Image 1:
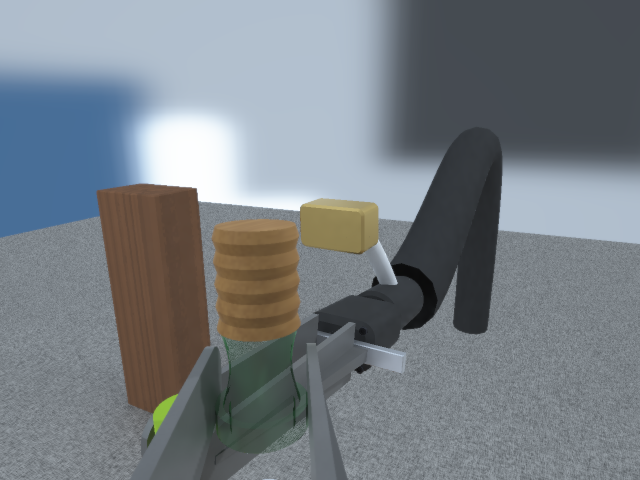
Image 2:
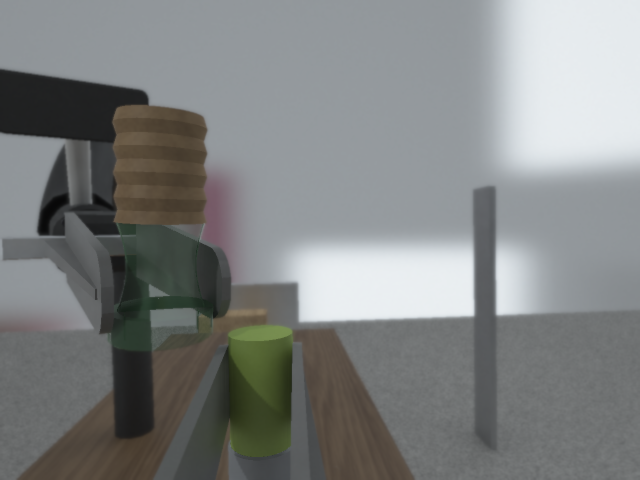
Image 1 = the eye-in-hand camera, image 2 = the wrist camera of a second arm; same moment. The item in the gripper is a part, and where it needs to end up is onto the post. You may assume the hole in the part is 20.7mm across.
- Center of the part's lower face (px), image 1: [263, 422]
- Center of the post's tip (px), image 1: [184, 409]
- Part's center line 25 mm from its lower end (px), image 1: [260, 349]
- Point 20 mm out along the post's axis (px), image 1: [179, 357]
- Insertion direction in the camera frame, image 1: [0.00, 0.96, 0.27]
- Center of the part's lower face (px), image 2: [162, 334]
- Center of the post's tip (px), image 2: [260, 332]
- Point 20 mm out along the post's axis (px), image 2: [259, 269]
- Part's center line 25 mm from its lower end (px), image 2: [162, 250]
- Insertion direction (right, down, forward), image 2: [0.01, 1.00, 0.03]
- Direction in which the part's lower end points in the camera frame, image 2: [-0.03, 1.00, 0.09]
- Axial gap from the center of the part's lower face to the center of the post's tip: 1.7 mm
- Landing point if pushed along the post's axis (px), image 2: [162, 339]
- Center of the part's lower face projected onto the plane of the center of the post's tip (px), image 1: [263, 427]
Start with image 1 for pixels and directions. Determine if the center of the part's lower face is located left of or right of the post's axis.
Right
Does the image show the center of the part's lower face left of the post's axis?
No
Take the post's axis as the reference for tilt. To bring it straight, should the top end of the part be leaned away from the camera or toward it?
Lean it 5 degrees toward the camera.
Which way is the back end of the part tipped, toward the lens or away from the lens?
Away from the lens
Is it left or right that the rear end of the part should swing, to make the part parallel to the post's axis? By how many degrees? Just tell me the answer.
1° left
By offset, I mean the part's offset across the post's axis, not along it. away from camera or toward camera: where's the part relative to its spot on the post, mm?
toward camera, 15.5 mm
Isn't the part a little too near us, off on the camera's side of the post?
Yes
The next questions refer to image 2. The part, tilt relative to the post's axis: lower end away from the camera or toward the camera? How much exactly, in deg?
4° away
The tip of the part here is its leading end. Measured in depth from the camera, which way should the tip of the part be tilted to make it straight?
Toward the camera
